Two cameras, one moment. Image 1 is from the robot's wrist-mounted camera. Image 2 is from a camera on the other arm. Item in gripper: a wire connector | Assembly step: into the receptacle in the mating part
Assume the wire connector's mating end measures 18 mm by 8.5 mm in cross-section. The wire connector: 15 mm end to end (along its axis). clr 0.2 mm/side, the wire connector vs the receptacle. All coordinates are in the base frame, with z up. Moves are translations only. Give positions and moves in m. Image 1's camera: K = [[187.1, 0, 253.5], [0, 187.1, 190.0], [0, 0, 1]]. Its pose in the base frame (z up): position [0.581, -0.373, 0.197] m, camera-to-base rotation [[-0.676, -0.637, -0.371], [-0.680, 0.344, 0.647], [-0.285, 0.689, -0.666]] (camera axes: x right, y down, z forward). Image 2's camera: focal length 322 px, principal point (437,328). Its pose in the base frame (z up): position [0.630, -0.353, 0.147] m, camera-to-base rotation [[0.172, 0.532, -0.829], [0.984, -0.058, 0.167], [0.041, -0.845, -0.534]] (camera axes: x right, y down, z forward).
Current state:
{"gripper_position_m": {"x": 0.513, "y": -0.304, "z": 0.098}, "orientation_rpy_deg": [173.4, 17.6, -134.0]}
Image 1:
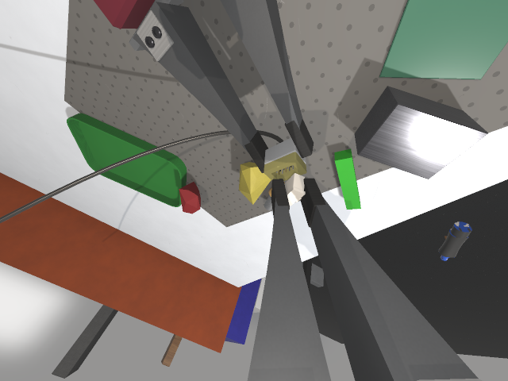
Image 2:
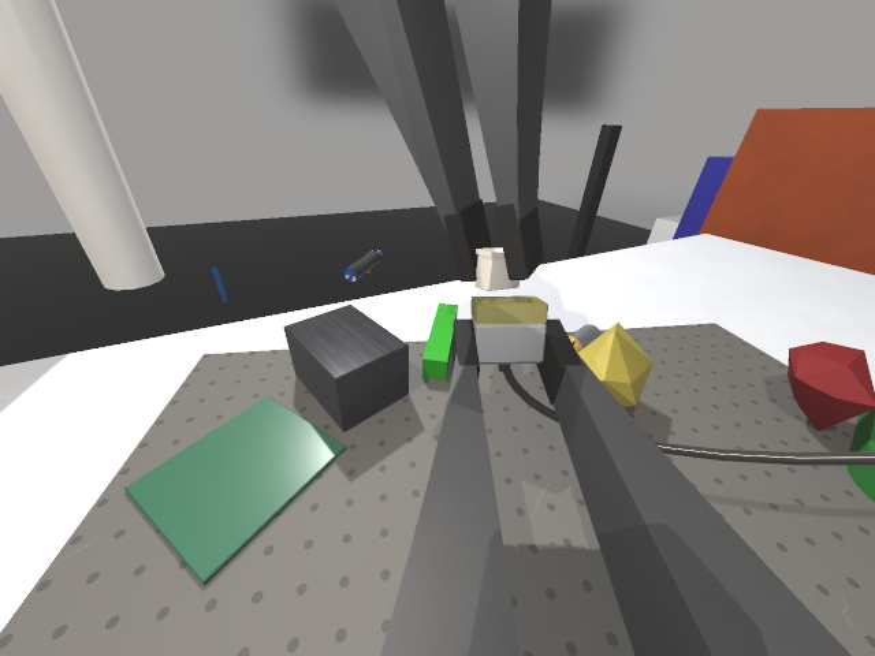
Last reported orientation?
[173.4, 17.6, -134.0]
